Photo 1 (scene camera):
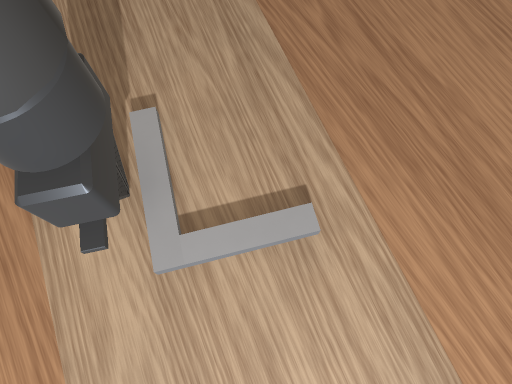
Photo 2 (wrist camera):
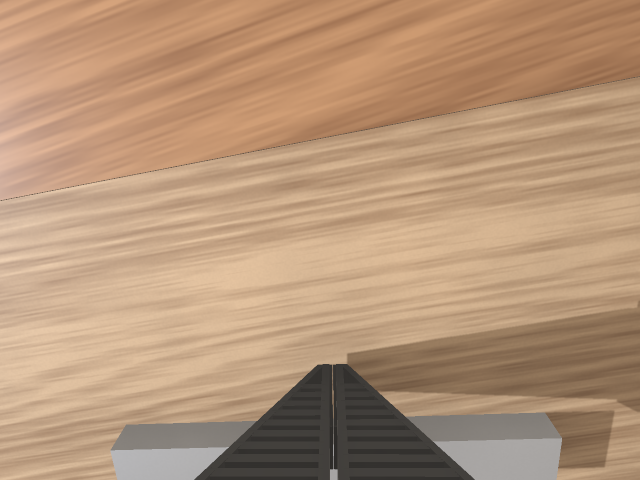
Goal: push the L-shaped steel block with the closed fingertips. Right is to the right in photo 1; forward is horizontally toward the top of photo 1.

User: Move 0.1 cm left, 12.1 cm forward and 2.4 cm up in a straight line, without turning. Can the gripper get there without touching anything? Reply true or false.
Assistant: true
